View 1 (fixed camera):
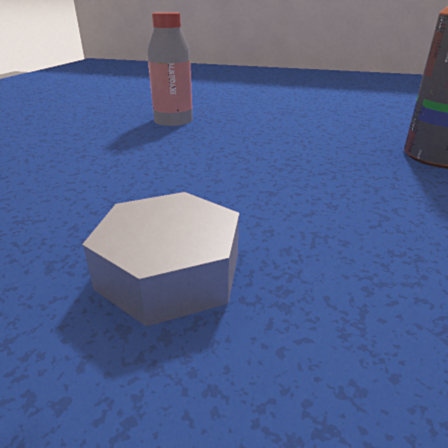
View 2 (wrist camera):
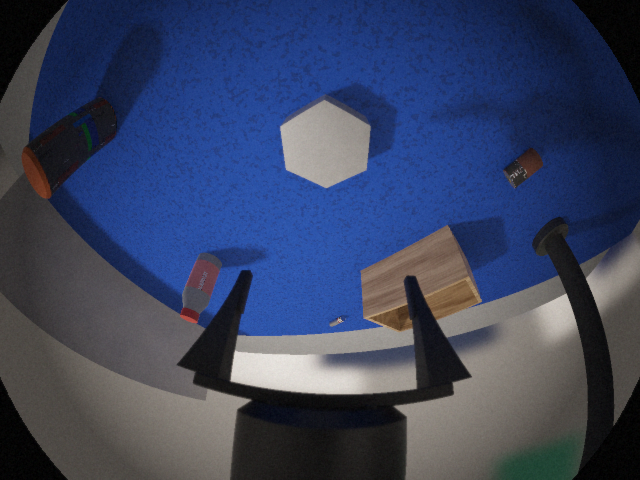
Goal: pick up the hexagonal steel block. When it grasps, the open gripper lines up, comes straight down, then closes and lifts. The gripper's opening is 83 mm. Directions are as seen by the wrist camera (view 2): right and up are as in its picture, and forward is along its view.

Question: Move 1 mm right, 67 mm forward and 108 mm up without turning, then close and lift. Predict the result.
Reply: It's held firmly, and lifts cleanly.

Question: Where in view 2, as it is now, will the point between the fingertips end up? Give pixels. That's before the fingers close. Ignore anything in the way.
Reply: (326, 140)

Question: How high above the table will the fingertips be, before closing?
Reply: 10 mm
